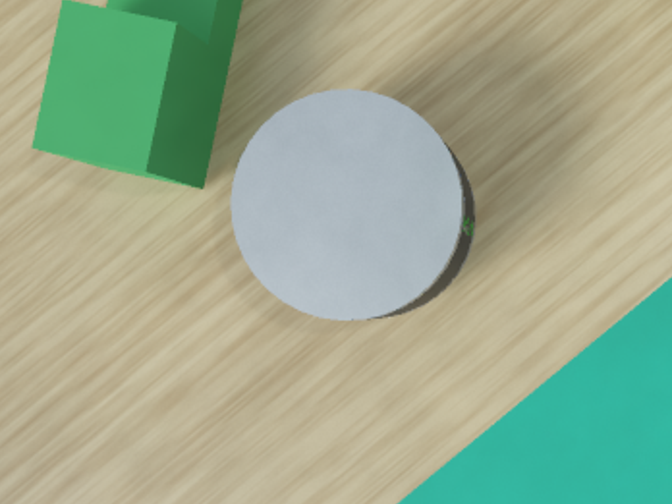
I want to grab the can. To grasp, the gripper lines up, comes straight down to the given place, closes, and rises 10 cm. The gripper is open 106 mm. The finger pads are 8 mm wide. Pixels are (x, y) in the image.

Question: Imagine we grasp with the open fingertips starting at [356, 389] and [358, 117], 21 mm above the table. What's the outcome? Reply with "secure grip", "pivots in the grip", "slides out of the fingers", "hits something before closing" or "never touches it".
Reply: hits something before closing
